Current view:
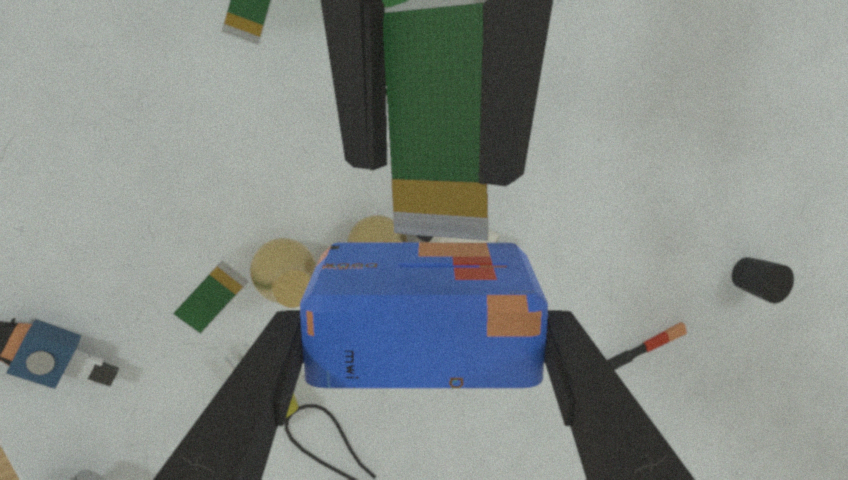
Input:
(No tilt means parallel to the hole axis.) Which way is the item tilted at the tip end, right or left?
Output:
Right
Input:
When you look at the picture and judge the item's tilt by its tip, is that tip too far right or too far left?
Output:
The tip is too far right.
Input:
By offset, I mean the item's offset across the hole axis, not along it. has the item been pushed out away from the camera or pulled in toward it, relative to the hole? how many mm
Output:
pulled in toward the camera, 1 mm
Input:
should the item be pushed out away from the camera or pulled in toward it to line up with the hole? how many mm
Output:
pushed out away from the camera, 1 mm
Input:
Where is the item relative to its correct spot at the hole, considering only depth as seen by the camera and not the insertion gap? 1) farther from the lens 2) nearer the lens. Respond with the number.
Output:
2
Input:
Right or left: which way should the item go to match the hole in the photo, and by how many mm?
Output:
Right, 3 mm
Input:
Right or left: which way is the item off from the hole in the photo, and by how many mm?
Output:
Left, 3 mm
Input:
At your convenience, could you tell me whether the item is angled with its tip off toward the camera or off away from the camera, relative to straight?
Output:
Toward
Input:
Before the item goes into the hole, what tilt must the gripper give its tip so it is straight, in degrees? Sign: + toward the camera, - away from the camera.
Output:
-4°
